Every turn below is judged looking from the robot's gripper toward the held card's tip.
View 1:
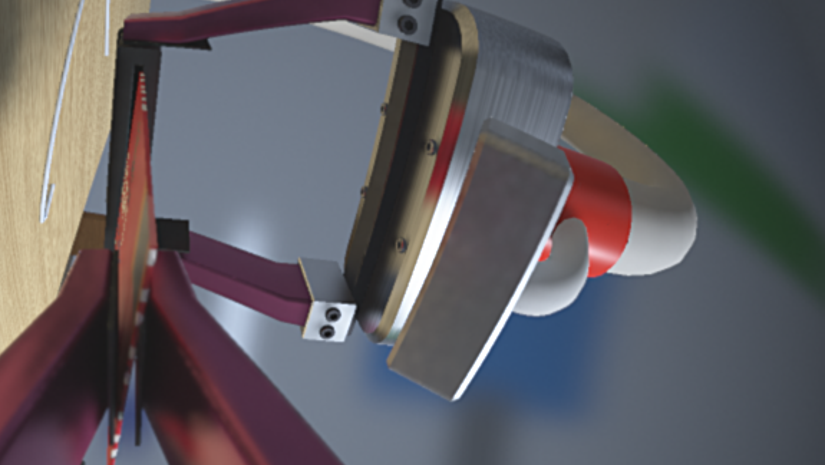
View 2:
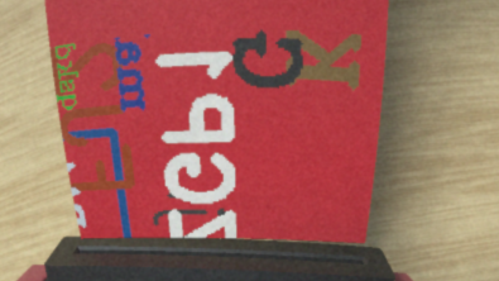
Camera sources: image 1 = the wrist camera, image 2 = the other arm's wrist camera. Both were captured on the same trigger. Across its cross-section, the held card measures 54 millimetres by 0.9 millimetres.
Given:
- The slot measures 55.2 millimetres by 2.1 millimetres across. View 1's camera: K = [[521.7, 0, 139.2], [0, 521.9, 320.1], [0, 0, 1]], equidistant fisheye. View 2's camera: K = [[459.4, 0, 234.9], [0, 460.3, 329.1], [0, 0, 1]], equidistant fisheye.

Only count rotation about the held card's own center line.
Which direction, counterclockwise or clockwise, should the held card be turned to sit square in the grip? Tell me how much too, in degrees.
Counterclockwise, 7 degrees
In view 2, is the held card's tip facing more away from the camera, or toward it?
Away
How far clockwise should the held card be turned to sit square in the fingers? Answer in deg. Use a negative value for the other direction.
-7
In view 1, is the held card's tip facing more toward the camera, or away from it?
Away
